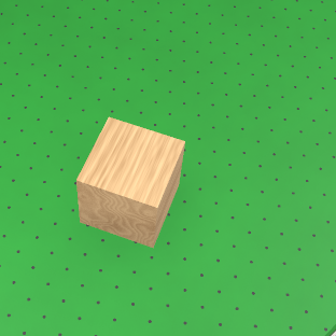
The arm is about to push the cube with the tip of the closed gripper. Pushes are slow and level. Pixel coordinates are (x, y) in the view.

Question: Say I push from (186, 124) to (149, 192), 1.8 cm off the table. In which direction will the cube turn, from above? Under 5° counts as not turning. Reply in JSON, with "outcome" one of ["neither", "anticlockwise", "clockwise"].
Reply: {"outcome": "clockwise"}
